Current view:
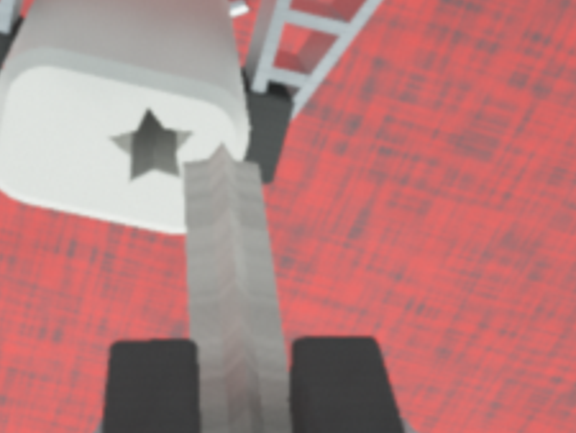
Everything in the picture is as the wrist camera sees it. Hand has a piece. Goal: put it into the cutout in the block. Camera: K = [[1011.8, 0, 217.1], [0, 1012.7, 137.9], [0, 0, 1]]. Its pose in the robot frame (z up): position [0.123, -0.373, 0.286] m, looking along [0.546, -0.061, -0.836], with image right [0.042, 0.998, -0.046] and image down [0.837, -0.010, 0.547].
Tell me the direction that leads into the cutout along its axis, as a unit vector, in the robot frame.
[0.15, -0.09, -0.98]
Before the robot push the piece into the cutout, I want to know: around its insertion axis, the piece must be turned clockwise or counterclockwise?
Counterclockwise
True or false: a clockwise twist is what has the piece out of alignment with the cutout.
True
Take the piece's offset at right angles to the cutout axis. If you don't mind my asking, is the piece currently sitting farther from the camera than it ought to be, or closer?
closer
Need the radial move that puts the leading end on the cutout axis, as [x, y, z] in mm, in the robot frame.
[0.8, -9.3, 0.9]
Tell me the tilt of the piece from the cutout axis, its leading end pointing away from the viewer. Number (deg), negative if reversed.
-11
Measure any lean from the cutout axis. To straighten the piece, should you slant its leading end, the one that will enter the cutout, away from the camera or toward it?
away
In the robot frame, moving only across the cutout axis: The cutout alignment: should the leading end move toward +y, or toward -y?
-y
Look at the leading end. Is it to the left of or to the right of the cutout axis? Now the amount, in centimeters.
Right, 0.93 cm
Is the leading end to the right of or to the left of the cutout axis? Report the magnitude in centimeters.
Right, 0.93 cm
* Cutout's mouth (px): [152, 147]
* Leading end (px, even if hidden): [219, 171]
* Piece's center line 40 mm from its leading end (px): [241, 409]
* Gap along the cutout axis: 1.07 cm
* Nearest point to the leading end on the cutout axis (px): [150, 181]
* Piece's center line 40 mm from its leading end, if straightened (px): [233, 351]
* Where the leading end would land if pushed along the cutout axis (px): [216, 138]
